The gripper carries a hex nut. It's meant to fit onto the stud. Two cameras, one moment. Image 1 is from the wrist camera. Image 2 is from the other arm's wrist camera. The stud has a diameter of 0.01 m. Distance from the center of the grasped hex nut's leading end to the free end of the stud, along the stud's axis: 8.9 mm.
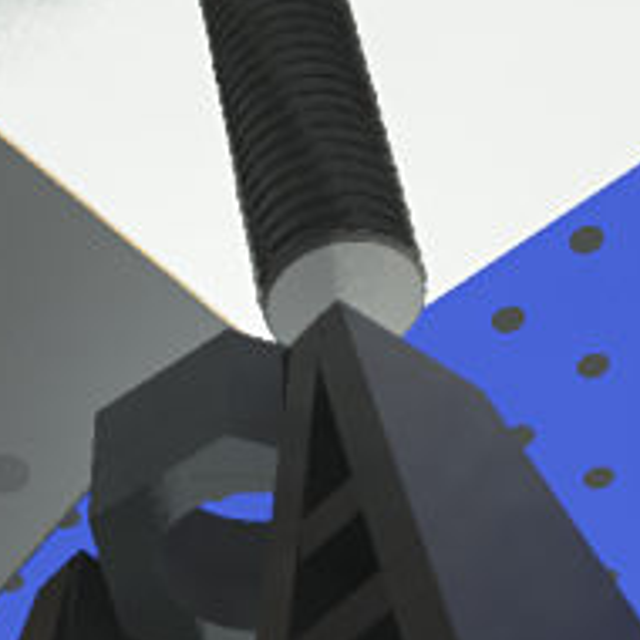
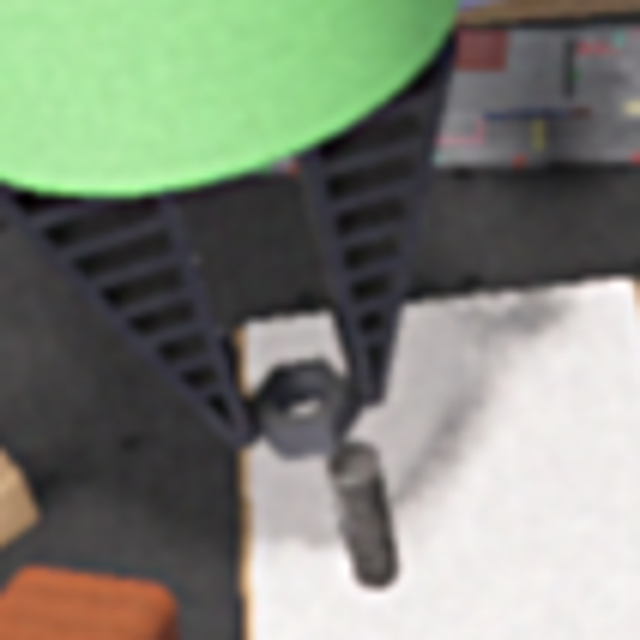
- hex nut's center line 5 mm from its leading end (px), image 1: (256, 517)
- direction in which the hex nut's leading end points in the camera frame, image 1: [0.00, -0.72, 0.69]
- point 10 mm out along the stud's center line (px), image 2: (345, 427)
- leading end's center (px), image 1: (256, 453)
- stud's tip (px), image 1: (345, 302)
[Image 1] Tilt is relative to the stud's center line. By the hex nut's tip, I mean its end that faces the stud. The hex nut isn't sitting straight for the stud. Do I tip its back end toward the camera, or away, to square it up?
Away
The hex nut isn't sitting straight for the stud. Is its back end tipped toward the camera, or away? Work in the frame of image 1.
Toward
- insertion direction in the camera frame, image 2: [0.01, 0.57, 0.82]
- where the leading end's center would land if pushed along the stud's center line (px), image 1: (236, 342)
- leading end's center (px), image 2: (309, 426)
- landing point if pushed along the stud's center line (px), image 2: (316, 455)
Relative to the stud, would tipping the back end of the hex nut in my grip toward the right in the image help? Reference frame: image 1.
Yes
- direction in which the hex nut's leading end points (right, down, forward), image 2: [0.09, 0.66, 0.75]
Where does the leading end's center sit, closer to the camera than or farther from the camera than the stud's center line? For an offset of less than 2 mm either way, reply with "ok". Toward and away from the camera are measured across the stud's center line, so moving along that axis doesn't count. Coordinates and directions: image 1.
ok
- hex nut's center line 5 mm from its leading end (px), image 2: (303, 406)
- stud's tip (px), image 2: (353, 461)
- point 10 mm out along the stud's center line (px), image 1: (374, 427)
